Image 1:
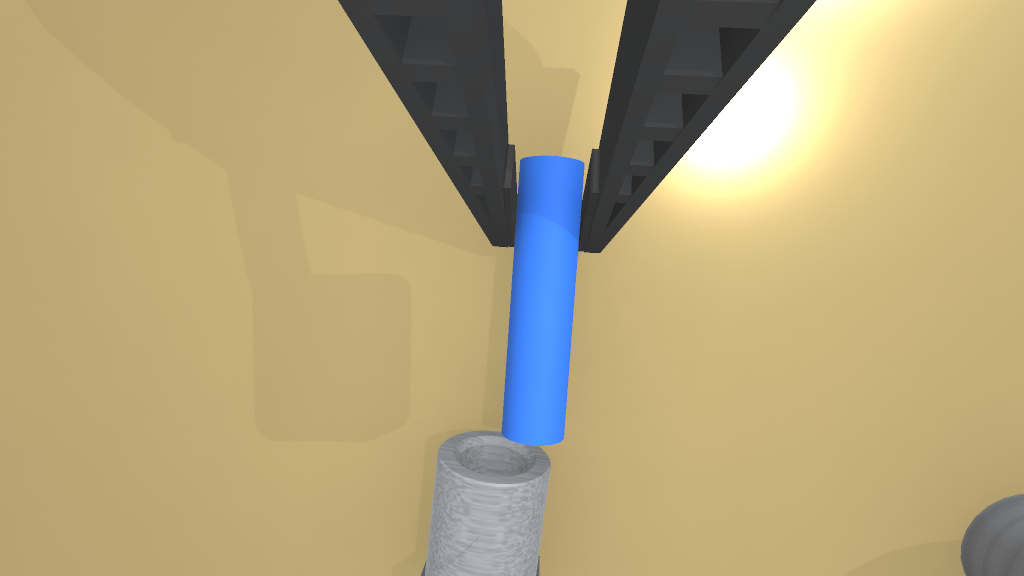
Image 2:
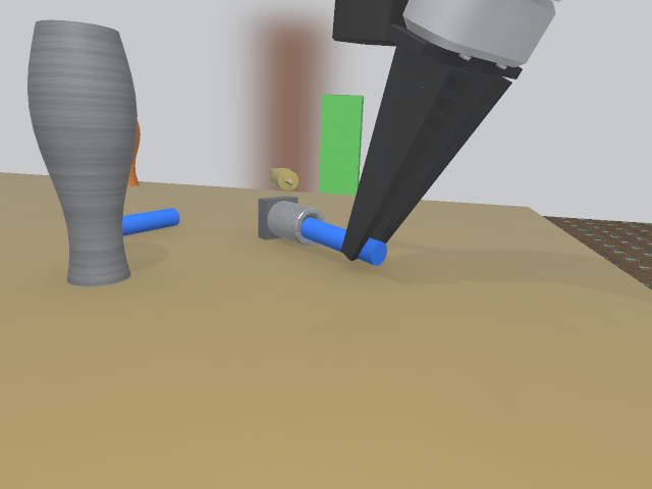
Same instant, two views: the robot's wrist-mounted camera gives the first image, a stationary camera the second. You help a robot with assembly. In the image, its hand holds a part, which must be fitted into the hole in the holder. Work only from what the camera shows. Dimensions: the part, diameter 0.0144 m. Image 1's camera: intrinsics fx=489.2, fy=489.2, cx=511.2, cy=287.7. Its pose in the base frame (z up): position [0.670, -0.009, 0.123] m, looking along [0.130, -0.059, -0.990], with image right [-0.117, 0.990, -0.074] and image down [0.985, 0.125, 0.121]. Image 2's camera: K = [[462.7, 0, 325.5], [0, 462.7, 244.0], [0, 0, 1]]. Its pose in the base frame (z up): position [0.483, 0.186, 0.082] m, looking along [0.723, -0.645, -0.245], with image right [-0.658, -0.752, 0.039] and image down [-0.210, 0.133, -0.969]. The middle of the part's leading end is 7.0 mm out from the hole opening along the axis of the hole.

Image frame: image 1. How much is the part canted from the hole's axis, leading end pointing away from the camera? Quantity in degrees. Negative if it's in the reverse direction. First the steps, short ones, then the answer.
If it were straight, the part would be seen about 66° from end-on
It's seen about 70° from end-on
Its rear end leans 70 - 66 = 4° further from the camera, so its leading end points nearer to the camera
=> -4
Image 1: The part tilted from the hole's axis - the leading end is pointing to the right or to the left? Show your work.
Leading end at [532, 433]
50 mm back along its center line: [548, 214]
If it were straight, that would be at [561, 214]
The difference has a component of 12.1 px to the left
At about 4.56 px/mm, that's 12.1 / 4.56 = 2.7 mm
Its rear end leans asin(2.7 / 50) = 3° that way, so its leading end points to the right
=> Right
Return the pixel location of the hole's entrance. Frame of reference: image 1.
[494, 454]
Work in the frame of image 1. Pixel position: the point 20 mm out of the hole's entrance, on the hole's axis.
[504, 372]
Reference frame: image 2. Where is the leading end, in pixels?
[308, 227]
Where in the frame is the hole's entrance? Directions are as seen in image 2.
[311, 226]
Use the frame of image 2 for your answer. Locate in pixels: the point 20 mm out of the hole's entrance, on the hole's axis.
[330, 232]
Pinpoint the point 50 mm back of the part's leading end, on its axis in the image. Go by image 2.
[364, 248]
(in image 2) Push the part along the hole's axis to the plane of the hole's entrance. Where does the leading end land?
[302, 226]
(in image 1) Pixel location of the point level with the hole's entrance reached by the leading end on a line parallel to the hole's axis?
[529, 462]
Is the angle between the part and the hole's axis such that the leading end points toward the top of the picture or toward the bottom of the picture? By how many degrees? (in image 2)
Up, 3°
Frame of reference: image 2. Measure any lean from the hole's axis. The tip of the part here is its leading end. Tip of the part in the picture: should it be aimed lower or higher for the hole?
lower
